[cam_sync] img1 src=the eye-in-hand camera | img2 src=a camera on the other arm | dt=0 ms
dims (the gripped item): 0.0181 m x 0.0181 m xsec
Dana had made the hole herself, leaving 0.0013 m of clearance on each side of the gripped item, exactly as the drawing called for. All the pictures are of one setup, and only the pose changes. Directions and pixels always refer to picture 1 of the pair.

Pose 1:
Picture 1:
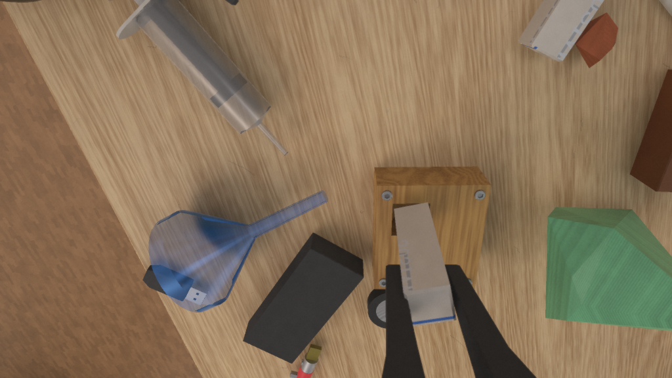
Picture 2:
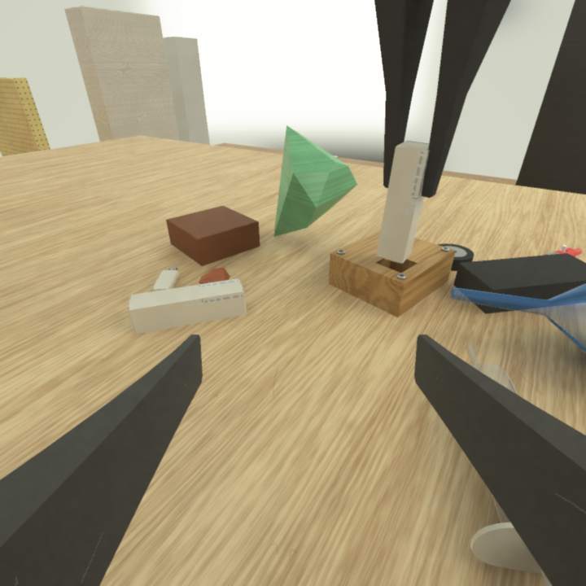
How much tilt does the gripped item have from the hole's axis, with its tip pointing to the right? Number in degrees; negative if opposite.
3
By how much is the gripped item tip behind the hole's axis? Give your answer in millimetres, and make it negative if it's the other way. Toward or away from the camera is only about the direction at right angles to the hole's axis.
-4
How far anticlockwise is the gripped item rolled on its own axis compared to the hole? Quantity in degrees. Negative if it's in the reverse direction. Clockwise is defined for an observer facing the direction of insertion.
14
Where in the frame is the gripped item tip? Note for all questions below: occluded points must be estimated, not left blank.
[413, 218]
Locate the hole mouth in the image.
[410, 219]
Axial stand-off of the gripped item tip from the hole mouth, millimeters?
7 mm

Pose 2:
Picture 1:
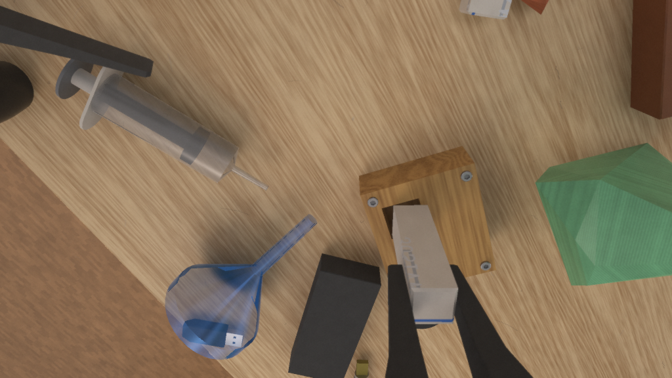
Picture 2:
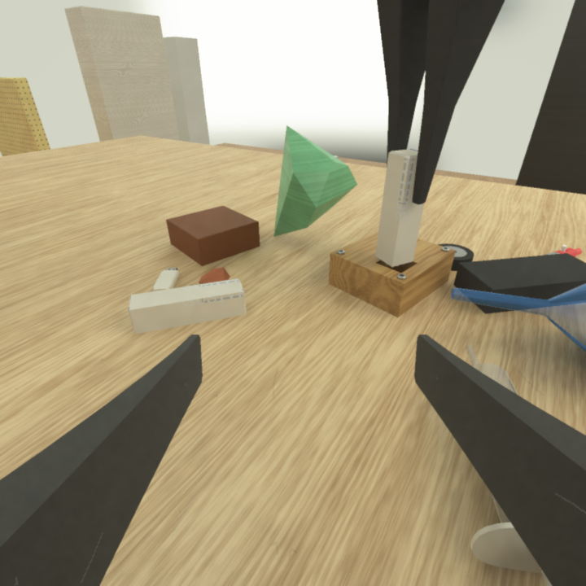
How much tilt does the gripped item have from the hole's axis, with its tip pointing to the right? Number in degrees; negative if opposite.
0
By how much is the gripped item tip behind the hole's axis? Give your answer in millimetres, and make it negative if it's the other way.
0
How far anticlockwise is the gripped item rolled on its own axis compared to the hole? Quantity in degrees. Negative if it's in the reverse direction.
-17
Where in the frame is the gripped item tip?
[409, 219]
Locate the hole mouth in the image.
[404, 219]
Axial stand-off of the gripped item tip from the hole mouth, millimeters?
1 mm

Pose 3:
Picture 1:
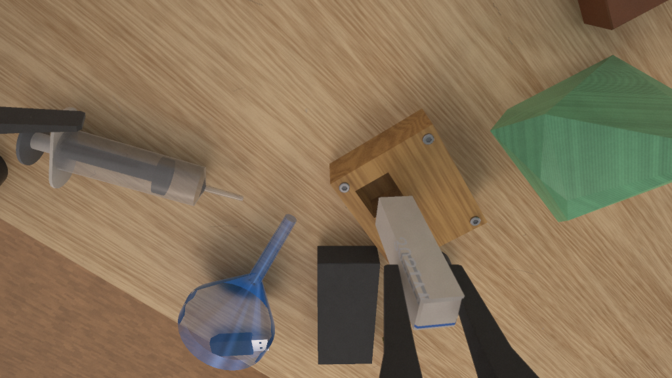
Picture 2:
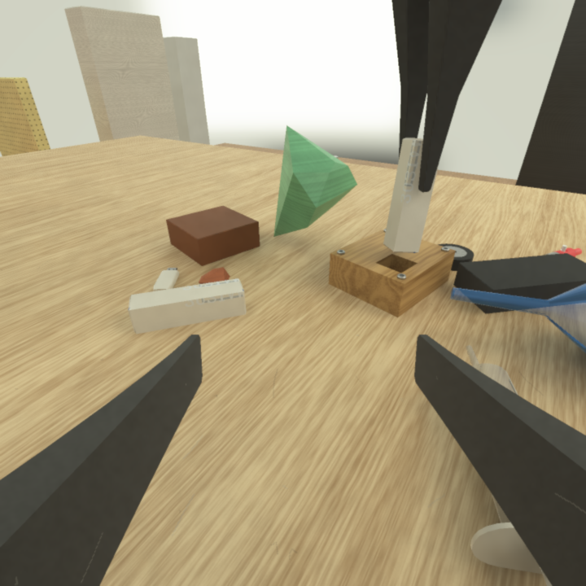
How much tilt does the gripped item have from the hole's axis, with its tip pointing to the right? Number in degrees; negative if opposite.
-5
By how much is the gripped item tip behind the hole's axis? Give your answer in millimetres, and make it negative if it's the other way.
6
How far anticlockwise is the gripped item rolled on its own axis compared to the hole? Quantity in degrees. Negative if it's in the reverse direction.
-35
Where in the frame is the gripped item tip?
[393, 209]
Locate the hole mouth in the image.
[381, 195]
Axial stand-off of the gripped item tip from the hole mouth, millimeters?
7 mm

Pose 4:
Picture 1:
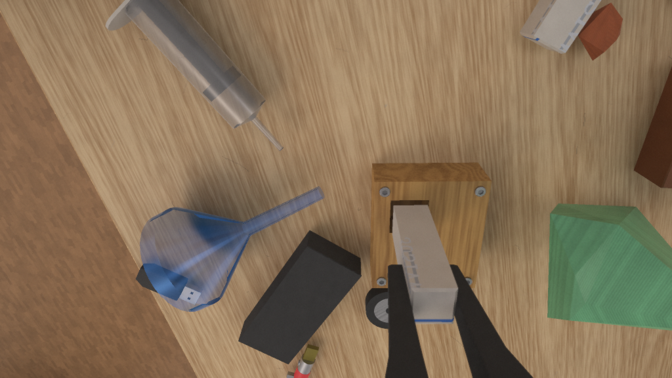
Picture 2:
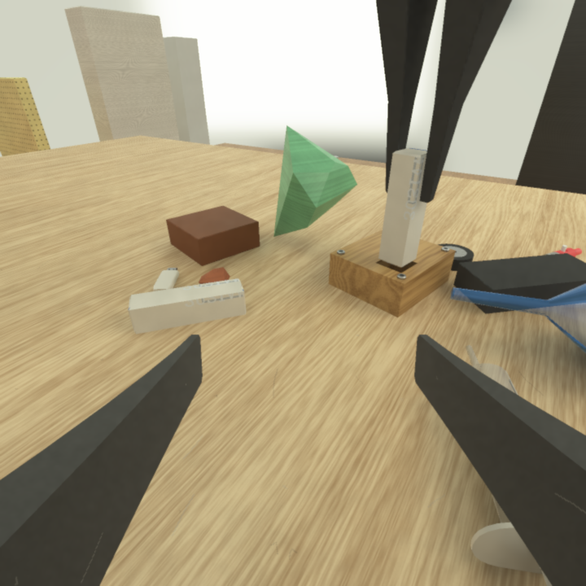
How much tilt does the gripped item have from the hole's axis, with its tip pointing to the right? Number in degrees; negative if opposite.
0
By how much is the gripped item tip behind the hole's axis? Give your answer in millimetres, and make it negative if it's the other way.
0
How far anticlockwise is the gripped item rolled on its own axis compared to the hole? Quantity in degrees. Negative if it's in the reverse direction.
0
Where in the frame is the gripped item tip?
[409, 219]
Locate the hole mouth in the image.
[408, 216]
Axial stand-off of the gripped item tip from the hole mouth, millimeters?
2 mm
